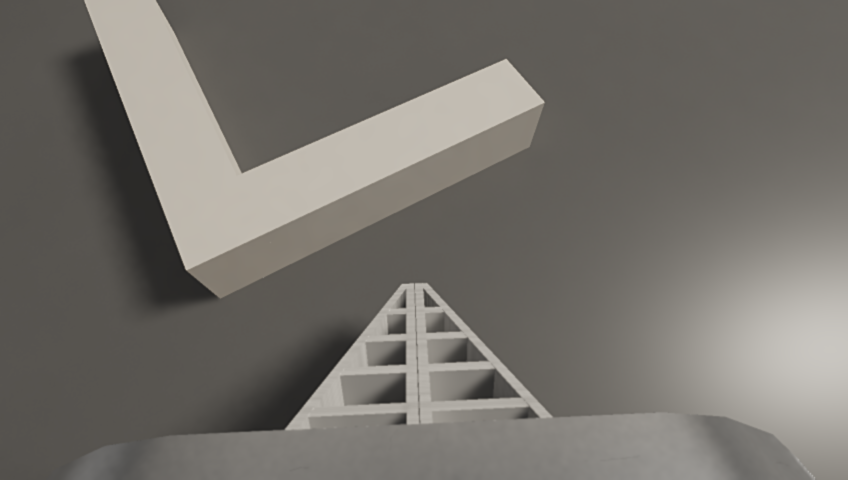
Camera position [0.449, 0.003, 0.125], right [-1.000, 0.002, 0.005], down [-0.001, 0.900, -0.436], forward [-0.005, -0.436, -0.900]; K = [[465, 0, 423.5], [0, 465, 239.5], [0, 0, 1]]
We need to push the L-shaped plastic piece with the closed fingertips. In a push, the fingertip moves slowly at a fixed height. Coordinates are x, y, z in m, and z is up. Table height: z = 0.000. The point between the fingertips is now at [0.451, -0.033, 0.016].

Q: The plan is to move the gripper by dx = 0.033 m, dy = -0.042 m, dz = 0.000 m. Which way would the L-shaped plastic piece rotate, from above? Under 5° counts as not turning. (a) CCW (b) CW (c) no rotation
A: c

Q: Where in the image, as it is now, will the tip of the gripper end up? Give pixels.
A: [300, 161]

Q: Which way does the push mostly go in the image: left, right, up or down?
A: up

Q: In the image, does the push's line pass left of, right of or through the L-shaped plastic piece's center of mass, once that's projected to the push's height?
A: Through it
